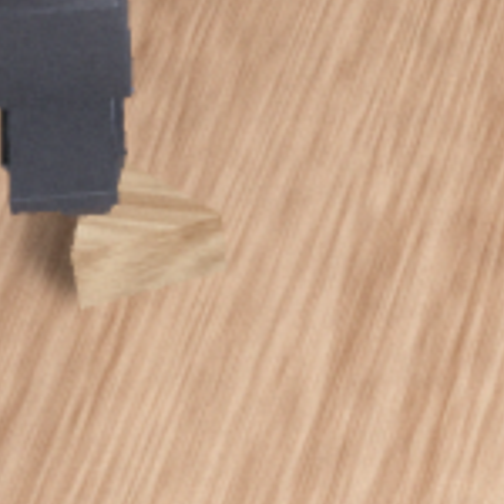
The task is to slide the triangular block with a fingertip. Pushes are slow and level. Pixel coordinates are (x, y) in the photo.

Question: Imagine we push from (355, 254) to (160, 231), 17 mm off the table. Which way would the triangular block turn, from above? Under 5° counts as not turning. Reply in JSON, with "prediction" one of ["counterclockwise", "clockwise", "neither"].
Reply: {"prediction": "neither"}
